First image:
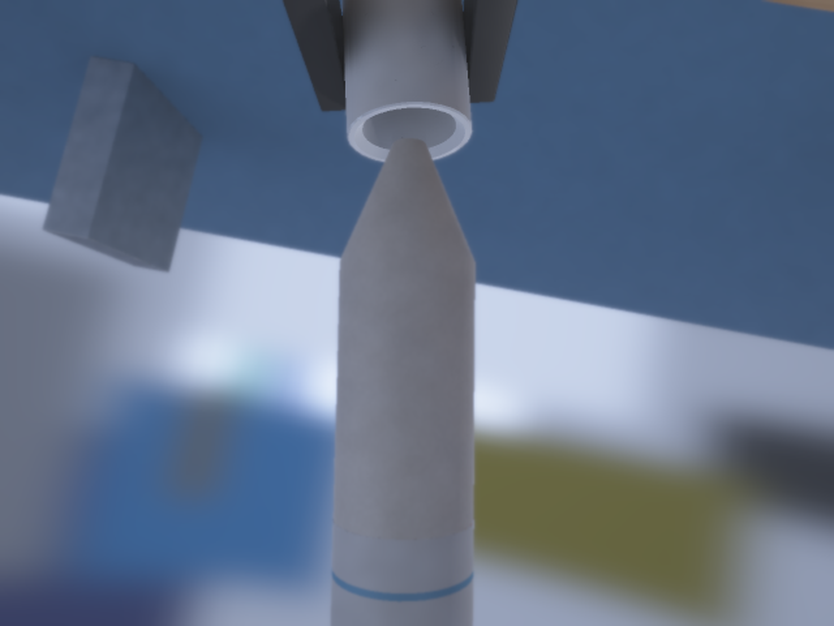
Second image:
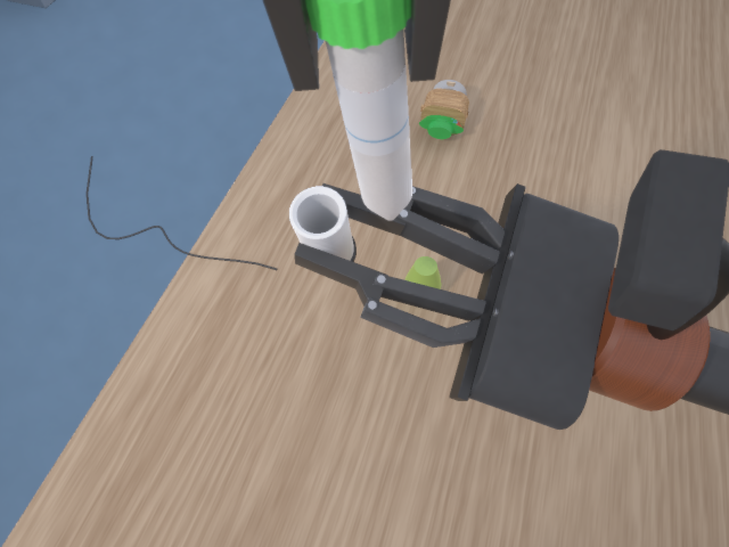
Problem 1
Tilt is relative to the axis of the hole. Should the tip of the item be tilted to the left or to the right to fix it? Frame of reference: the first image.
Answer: The tip should be tilted to the left.

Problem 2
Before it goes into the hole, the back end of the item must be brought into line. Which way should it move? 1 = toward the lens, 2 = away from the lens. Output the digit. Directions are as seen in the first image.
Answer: 1

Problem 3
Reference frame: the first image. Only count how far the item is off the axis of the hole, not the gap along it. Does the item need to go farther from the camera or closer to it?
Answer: Farther from the camera, by 40.0 mm.

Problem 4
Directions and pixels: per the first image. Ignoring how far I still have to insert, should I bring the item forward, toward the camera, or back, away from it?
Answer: I should bring it back.
